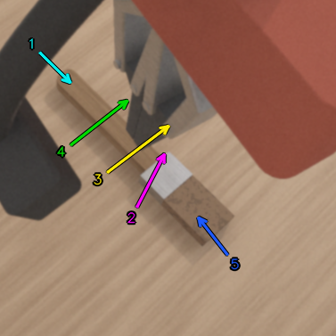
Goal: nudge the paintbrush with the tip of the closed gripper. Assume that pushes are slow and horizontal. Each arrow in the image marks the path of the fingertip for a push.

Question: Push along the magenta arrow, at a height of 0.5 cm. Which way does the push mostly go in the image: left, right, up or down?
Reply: up

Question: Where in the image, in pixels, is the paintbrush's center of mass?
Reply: [146, 159]

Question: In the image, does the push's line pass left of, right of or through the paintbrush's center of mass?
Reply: Right of it

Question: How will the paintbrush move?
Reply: It slides, and turns counterclockwise by about 20° (seen from above).
